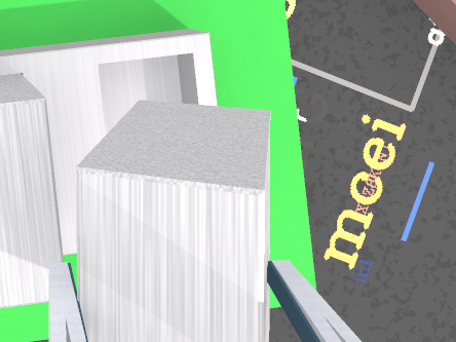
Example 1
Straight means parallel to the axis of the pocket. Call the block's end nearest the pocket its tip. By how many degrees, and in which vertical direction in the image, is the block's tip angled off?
2.6° up
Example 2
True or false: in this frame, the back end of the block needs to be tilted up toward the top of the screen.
True
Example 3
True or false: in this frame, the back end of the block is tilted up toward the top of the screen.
False
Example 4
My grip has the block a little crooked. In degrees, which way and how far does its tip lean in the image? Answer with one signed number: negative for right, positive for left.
-28.2°
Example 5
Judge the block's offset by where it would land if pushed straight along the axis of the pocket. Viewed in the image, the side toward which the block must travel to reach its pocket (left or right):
Right
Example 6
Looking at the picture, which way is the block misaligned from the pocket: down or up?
Down
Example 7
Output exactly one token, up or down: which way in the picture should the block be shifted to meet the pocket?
up
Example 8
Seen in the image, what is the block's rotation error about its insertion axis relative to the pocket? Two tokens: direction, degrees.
clockwise 6.0
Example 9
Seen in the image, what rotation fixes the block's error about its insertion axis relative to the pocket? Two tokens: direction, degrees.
anticlockwise 6.0
